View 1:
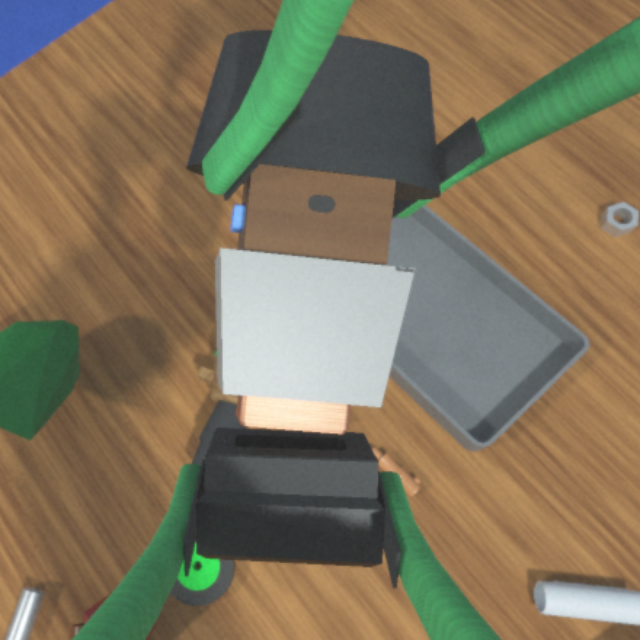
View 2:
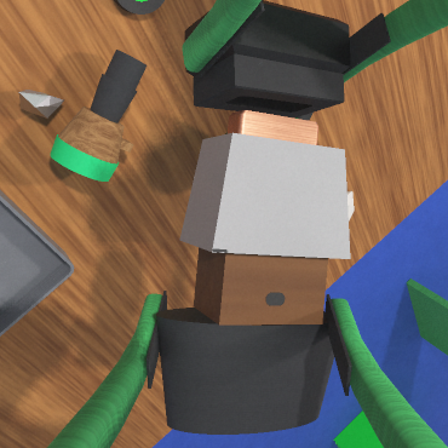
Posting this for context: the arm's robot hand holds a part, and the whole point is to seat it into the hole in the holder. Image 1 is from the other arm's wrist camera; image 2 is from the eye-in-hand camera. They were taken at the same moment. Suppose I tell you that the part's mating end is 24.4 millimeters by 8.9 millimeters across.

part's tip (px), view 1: (290, 426)
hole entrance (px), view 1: (290, 442)
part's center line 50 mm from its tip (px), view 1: (312, 202)
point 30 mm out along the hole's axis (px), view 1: (293, 310)
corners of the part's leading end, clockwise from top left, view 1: (237, 419), (336, 427), (346, 434), (241, 425)
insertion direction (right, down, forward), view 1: [-0.01, 0.99, 0.14]
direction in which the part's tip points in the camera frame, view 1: [-0.09, 0.99, 0.04]
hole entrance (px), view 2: (269, 104)
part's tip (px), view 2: (274, 118)
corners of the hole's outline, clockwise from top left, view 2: (221, 104), (241, 95), (315, 105), (292, 112)
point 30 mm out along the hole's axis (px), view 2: (272, 212)
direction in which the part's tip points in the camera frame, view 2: [0.09, -1.00, 0.01]
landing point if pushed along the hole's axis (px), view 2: (273, 102)
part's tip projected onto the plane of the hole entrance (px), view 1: (290, 445)
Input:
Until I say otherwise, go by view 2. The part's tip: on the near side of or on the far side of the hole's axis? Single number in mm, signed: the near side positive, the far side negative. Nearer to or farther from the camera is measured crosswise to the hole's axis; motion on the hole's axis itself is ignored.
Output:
1.7
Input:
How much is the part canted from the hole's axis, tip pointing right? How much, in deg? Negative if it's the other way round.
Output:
7
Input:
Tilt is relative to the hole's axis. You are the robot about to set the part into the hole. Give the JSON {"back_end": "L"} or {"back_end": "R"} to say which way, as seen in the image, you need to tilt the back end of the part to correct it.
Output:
{"back_end": "R"}
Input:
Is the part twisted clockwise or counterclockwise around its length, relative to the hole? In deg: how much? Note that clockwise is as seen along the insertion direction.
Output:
counterclockwise, 9°
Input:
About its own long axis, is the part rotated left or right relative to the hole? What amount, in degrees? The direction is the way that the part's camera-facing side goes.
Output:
left, 9°
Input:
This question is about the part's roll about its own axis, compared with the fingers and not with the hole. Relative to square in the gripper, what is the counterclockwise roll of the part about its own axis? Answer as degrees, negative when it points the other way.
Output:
-25
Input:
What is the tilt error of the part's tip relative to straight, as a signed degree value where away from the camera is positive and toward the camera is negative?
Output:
-2°
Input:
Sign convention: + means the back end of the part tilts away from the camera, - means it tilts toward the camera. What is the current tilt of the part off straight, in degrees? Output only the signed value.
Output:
+2
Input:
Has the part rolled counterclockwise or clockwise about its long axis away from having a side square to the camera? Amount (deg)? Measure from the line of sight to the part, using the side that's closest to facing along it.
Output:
clockwise, 28°
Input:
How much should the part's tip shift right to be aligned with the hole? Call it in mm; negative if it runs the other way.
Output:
-1.3
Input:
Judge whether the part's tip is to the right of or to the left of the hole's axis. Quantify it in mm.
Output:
right, 1.3 mm
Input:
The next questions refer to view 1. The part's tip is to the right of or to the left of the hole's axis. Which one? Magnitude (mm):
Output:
right, 0.1 mm
